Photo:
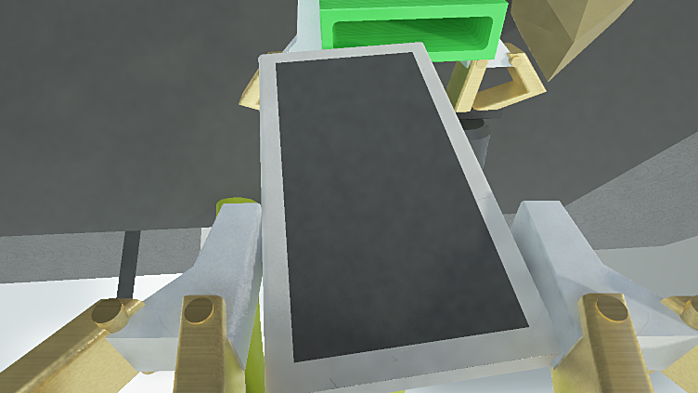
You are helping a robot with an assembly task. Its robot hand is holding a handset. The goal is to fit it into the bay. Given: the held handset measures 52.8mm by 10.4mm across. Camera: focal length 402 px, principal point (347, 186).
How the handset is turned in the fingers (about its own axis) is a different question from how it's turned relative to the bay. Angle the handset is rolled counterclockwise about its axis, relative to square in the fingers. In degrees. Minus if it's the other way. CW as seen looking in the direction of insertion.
-1
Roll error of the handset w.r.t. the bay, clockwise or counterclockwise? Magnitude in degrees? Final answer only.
0°
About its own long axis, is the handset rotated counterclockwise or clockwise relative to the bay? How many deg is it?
0°
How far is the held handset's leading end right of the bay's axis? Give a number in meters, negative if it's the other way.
-0.0242
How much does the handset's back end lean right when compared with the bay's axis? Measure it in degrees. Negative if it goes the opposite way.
1
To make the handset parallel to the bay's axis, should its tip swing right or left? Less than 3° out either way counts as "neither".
neither
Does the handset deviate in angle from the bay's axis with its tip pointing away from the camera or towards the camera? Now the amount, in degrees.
11° towards
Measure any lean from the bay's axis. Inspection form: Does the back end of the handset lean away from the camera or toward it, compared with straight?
The back end leans 11° away from the camera.
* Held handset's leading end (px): (342, 62)
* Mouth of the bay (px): (412, 36)
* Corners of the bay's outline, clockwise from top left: (332, 21), (494, 16), (486, 49), (333, 55)
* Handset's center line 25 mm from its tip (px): (354, 113)
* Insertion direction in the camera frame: [-0.06, -0.66, 0.75]
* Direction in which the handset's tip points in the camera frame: [-0.15, -0.78, 0.61]
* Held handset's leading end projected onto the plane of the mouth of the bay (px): (341, 49)
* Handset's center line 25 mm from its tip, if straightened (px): (347, 101)
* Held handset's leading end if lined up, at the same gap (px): (418, 48)
